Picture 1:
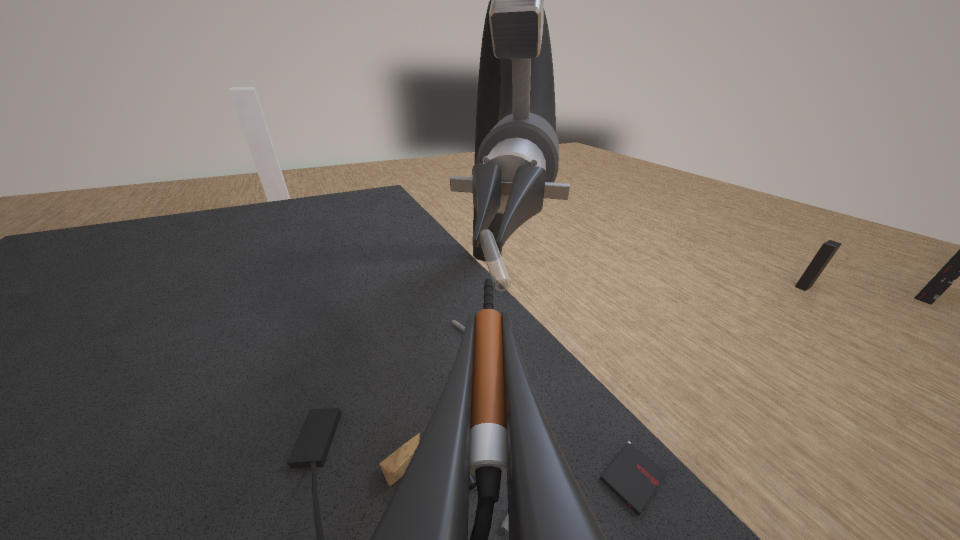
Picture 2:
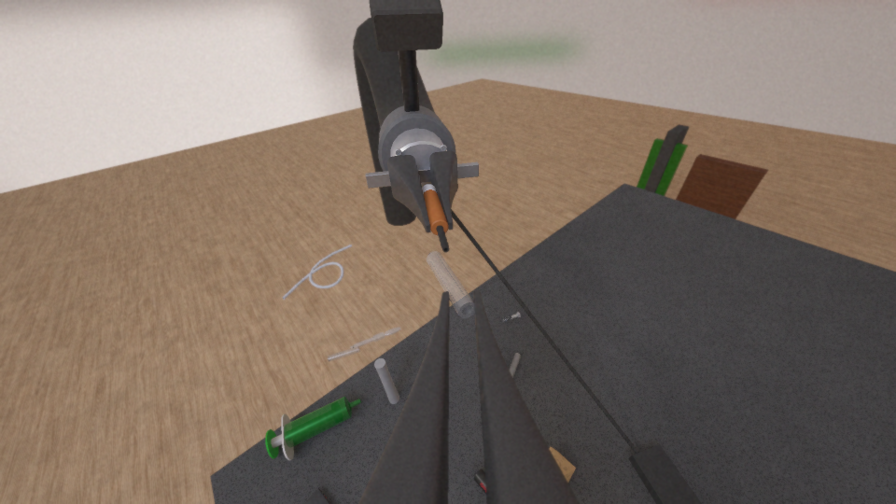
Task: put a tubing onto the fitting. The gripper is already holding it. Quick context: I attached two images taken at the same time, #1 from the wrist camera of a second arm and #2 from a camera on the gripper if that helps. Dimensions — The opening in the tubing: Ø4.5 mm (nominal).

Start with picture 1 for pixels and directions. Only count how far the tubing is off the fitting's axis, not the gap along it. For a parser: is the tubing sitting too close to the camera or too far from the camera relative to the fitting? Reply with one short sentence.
It is too far from the camera.
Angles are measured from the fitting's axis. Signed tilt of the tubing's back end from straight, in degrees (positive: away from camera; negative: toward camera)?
-3°
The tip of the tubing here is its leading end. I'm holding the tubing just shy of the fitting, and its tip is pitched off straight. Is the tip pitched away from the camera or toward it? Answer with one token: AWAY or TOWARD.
AWAY
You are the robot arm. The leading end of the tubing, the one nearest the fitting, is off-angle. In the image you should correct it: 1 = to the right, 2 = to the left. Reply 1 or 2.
2
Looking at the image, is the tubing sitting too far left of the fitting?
No
